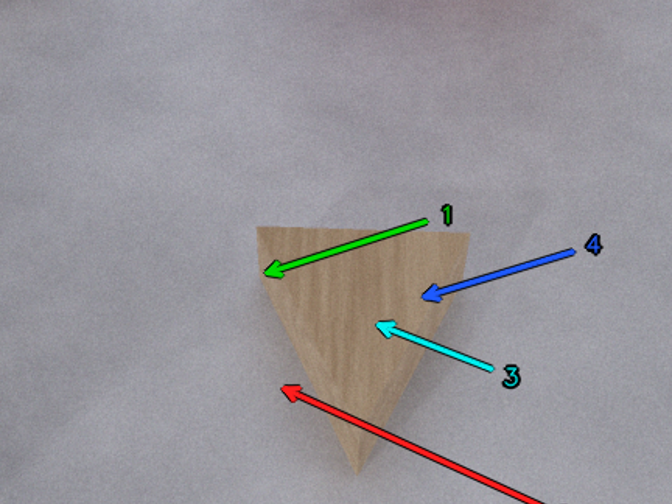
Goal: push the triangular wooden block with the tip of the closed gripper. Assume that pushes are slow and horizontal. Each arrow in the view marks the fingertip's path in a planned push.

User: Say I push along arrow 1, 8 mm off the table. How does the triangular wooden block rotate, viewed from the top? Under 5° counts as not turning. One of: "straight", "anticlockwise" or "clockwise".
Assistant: anticlockwise
